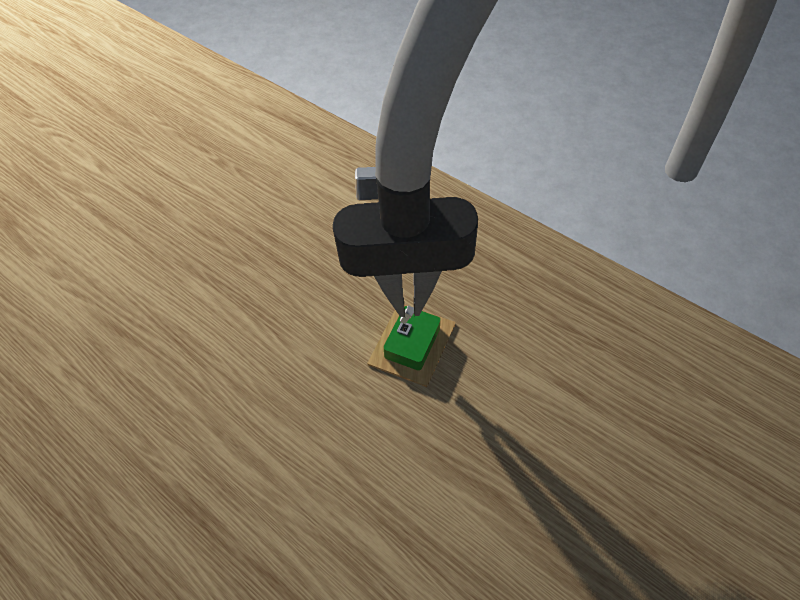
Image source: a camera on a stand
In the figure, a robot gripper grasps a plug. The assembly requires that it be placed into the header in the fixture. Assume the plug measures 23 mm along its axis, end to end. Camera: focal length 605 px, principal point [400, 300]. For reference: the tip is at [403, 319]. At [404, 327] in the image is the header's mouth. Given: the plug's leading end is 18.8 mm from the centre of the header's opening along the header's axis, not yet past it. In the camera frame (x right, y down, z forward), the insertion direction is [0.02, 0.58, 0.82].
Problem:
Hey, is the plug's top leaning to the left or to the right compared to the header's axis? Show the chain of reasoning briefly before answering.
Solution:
Tip at [403, 319]
20 mm back along its center line: [409, 311]
If it were straight, that would be at [403, 309]
The difference has a component of 6.2 px to the right
At about 0.98 px/mm, that's 6.2 / 0.98 = 6.3 mm
Its top leans asin(6.3 / 20) = 18° that way, so its tip points to the left
=> right
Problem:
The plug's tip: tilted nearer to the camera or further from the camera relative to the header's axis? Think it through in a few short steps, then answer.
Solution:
Tip at [403, 319]
20 mm back along its center line: [409, 311]
If it were straight, that would be at [403, 309]
The difference has a component of 2.0 px nearer to the camera
At about 0.81 px/mm, that's 2.0 / 0.81 = 2.5 mm
Its top leans asin(2.5 / 20) = 7° that way, so its tip points further from the camera
=> further
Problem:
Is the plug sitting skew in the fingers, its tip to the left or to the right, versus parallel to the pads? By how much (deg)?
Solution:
left, 19°
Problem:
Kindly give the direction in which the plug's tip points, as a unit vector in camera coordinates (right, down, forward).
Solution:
[-0.30, 0.45, 0.84]
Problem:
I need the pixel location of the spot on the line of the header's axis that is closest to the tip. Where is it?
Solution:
[404, 318]
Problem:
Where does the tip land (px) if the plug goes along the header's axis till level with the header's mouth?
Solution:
[403, 329]
